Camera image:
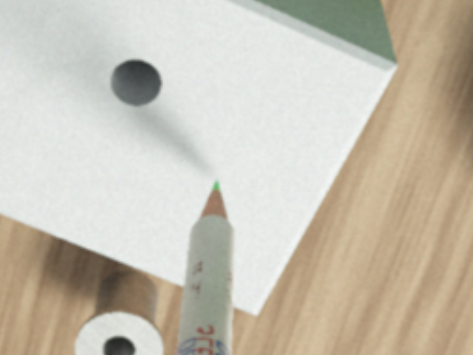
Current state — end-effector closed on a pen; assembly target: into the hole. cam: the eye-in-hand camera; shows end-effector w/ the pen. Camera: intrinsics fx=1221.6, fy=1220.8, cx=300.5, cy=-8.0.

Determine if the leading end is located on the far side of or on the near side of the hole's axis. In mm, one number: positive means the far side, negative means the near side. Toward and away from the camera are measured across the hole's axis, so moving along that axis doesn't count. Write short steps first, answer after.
Leading end at (216, 182), hole at (136, 82)
Gap along the axis ≈ 1.1 mm
Pushed straight in, it lands at (217, 178)
Its miss has a component of 84.6 px to the far side
Scale that way ≈ 5.37 px/mm
Offset = 84.6 / 5.37 = 15.8 mm
Final answer: 15.8
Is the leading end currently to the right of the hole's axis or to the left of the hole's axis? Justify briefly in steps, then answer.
Leading end at (216, 182), hole at (136, 82)
Gap along the axis ≈ 1.1 mm
Pushed straight in, it lands at (217, 178)
Its miss has a component of 93.8 px right
Scale that way ≈ 6.0 px/mm
Offset = 93.8 / 6.0 = 15.6 mm
Final answer: Right
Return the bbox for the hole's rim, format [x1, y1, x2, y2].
[110, 58, 162, 106]
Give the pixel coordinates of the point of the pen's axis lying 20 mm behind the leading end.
(211, 247)
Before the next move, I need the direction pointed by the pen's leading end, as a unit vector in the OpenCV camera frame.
[-0.02, -0.36, 0.93]
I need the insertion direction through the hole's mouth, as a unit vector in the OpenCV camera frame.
[-0.03, -0.35, 0.94]
